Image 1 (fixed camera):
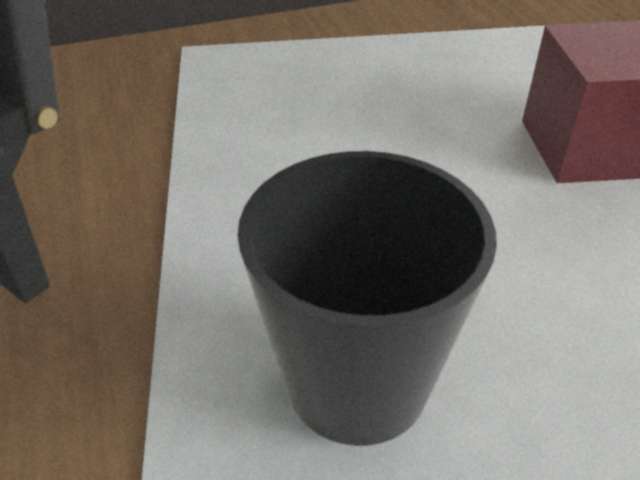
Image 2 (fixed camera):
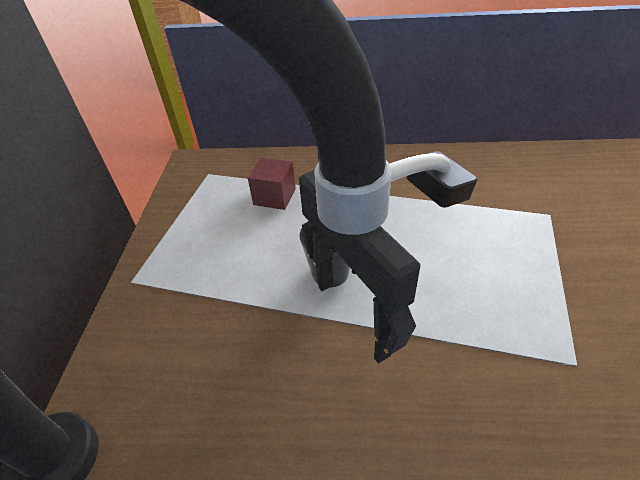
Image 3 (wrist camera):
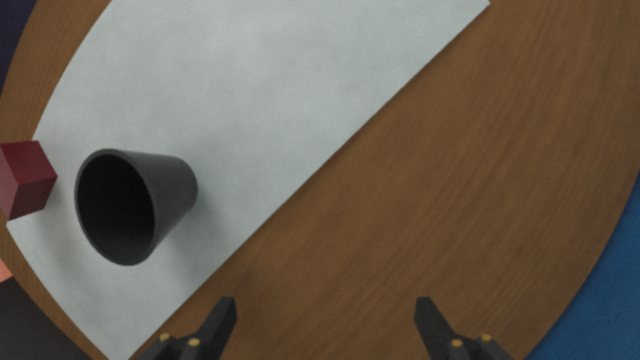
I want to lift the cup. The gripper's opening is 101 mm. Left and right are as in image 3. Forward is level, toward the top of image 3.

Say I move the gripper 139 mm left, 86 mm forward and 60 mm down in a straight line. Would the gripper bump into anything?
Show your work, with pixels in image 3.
Path of the gripper's tip: (325, 313) to (145, 151)
Height above the table: 91 mm to 31 mm
After 54 mm, a finger hits the cup at (156, 242).
Answer: Yes.
